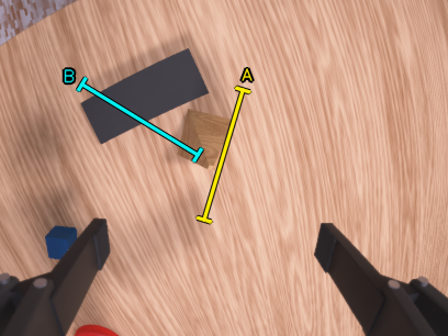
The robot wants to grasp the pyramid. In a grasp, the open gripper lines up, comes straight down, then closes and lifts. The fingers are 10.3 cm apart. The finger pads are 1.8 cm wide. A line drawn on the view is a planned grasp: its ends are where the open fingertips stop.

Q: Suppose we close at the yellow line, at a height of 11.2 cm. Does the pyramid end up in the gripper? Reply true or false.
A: true
